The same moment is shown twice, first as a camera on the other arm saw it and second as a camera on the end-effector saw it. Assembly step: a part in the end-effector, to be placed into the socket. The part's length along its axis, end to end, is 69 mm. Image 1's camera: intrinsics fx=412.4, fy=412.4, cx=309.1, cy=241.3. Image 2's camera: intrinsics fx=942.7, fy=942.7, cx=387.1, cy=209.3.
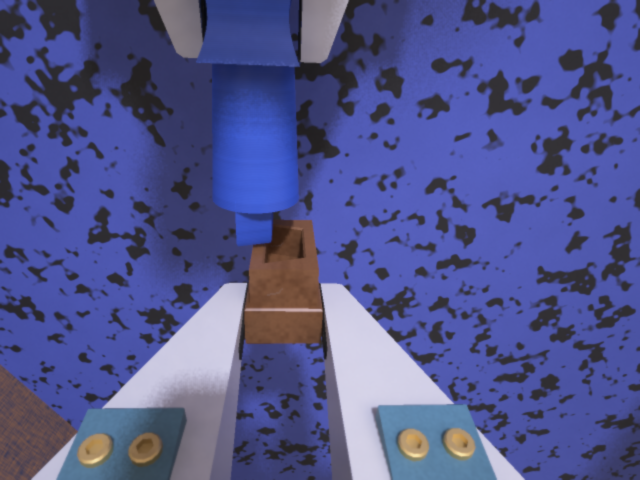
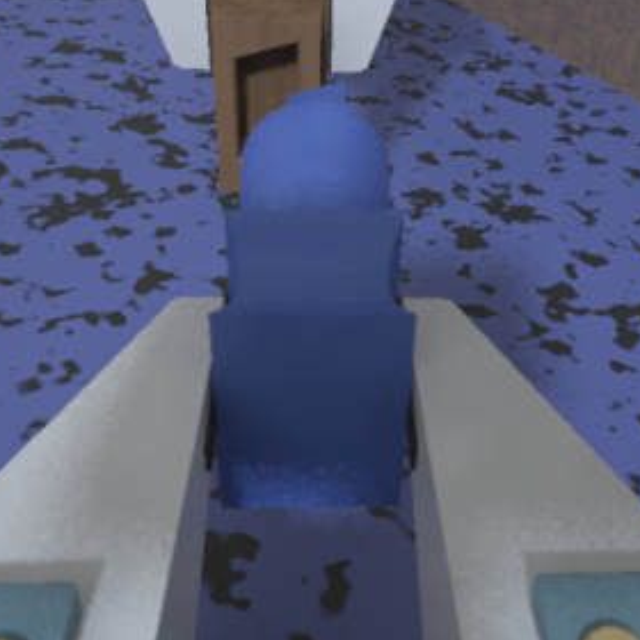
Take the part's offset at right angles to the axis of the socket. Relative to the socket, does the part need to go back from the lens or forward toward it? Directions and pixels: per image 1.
Forward toward the lens, 4.9 mm.
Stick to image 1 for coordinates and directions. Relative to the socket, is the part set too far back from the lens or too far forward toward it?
Too far back from the lens, 4.9 mm.
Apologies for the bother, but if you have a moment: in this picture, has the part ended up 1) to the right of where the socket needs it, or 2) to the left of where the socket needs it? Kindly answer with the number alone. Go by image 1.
2
